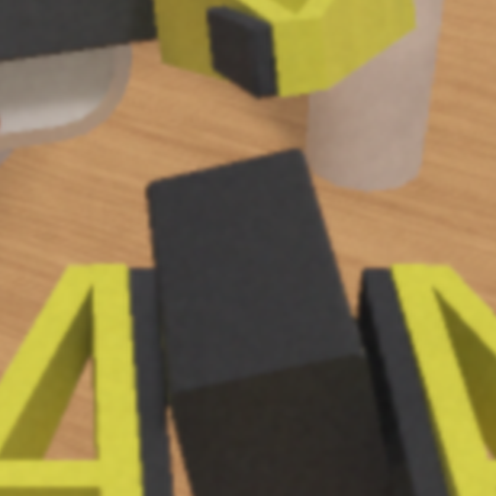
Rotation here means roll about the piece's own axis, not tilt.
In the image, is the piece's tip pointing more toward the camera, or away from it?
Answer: away
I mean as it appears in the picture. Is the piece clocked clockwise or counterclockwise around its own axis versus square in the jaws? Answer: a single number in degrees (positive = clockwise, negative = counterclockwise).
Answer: -14
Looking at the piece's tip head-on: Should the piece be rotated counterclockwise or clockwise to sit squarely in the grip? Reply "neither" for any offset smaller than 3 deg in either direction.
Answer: counterclockwise
